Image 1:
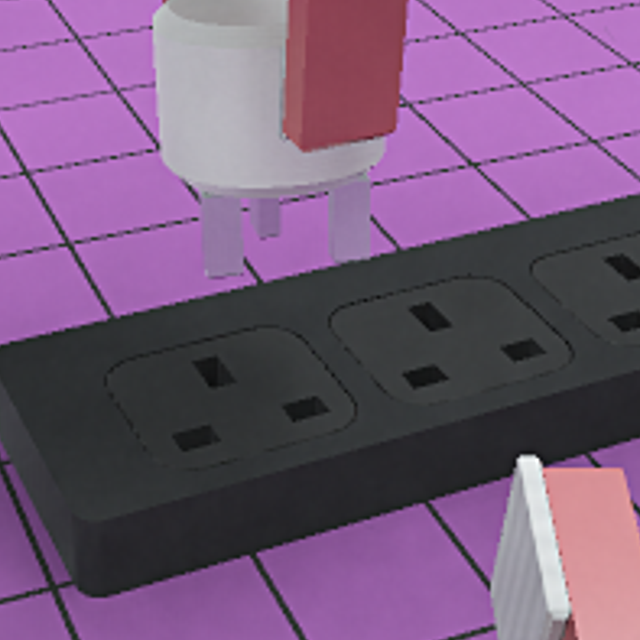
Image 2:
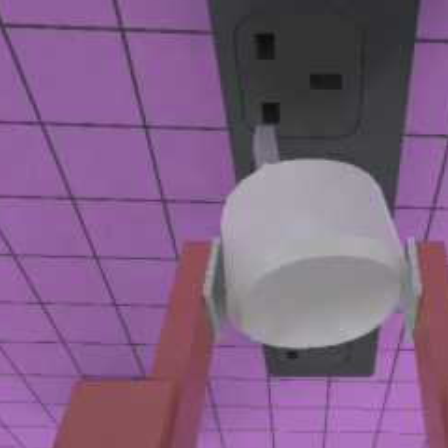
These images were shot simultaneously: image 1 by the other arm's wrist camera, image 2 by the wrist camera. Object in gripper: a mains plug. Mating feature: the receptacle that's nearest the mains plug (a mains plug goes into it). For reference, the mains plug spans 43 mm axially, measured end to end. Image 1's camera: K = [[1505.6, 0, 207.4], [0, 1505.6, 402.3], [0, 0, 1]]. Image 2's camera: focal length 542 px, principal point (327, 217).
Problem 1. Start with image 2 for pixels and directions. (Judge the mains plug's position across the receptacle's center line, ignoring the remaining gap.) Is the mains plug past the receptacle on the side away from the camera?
Yes
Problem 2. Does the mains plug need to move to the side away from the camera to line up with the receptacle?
No
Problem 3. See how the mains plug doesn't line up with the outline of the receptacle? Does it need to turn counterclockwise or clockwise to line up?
counterclockwise
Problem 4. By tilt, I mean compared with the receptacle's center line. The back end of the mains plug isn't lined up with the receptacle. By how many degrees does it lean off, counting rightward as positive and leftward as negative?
+10°
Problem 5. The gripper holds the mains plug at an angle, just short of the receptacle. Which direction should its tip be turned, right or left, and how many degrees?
Right, 10 degrees
